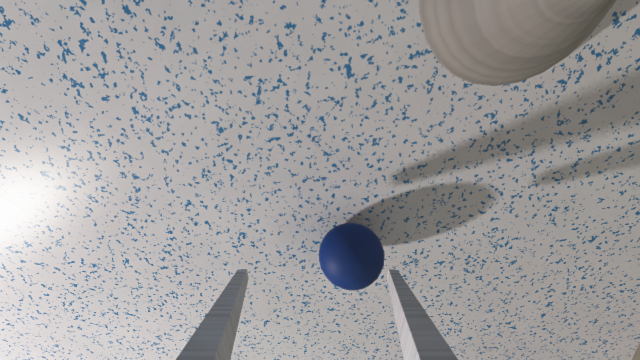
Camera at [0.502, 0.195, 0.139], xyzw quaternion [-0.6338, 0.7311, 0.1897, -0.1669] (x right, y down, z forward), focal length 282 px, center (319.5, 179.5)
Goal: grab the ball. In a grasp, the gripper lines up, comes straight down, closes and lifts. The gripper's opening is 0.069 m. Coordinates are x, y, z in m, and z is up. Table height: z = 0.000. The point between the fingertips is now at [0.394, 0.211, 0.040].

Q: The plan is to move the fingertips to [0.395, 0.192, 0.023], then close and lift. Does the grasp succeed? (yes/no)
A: no

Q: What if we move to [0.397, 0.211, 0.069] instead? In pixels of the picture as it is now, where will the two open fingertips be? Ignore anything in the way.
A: [229, 326] and [403, 326]

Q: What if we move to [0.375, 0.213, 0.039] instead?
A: [253, 299] and [383, 299]
